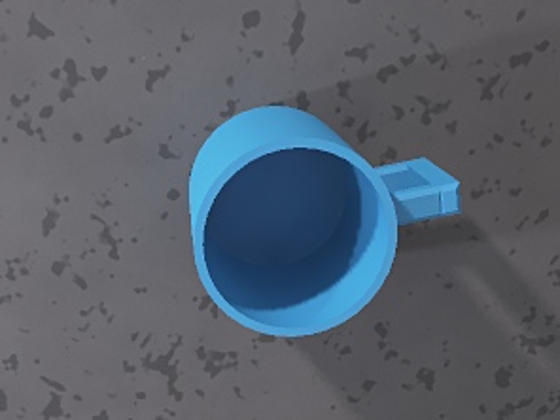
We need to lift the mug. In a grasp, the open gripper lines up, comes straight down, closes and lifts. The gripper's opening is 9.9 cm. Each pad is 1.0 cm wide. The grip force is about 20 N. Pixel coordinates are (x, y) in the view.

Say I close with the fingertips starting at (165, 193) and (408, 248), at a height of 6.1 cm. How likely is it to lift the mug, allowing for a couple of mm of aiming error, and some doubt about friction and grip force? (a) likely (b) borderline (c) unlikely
a
